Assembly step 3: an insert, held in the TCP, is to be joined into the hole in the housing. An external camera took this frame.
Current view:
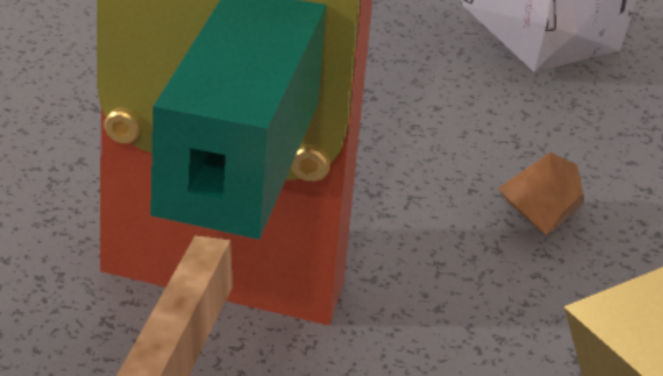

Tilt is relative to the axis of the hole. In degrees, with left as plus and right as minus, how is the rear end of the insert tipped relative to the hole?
+1.5°
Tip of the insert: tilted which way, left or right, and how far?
1.5° to the right
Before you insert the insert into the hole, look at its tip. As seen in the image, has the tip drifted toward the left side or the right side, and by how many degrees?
The right side, 1.5 degrees
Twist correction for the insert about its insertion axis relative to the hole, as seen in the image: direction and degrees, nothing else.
clockwise 6.4°
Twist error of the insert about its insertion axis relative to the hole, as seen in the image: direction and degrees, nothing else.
counterclockwise 6.4°
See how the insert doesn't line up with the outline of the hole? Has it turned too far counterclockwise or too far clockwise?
counterclockwise
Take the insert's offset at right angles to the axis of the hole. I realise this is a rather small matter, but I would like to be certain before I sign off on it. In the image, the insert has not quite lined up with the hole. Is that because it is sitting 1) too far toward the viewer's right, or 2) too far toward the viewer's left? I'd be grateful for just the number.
1
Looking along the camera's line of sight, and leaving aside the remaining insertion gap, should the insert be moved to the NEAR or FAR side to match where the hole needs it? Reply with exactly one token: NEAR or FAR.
NEAR
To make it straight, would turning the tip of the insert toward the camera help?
Yes
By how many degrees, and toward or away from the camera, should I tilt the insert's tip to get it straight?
3.9 degrees, toward the camera.
